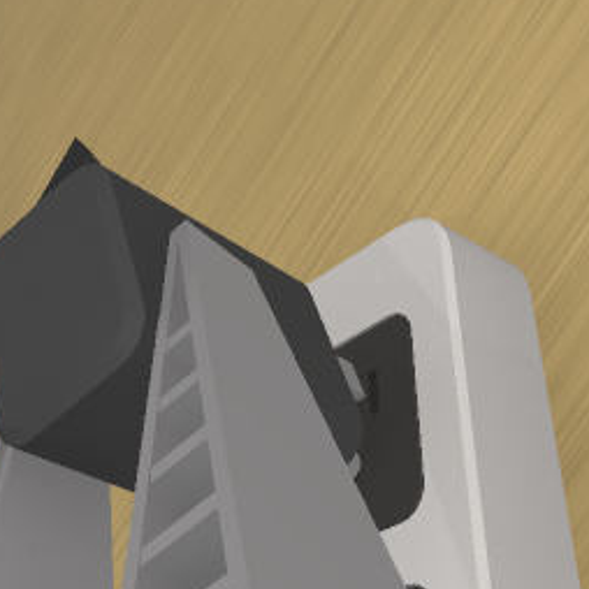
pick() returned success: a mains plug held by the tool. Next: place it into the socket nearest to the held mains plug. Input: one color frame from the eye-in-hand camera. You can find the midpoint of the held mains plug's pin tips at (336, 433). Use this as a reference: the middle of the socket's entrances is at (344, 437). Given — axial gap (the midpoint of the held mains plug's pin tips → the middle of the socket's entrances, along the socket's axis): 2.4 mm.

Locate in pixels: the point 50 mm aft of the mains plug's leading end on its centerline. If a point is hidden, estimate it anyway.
(103, 321)

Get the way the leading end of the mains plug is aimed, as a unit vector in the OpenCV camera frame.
[0.68, 0.46, 0.57]

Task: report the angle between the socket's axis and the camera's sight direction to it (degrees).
52°

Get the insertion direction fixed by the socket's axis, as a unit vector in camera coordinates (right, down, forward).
[0.80, 0.45, 0.39]

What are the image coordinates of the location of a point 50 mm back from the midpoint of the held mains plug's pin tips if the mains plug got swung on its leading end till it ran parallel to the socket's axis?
(63, 310)

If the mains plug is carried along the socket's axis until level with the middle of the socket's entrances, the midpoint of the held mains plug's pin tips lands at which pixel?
(348, 438)

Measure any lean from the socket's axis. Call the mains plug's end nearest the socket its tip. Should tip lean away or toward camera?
toward

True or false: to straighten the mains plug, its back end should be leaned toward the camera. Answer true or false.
false

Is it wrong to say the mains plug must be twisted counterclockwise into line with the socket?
Yes

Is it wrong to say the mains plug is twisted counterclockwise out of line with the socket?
No
